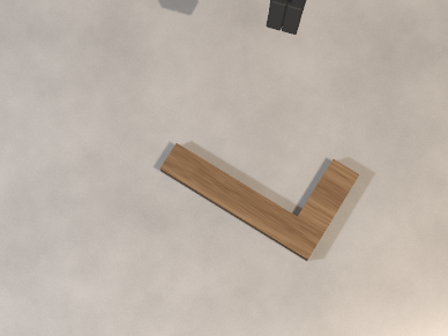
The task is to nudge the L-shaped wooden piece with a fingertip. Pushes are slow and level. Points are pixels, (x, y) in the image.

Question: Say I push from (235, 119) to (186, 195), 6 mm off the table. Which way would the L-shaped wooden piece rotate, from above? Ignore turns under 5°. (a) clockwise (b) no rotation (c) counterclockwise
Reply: c
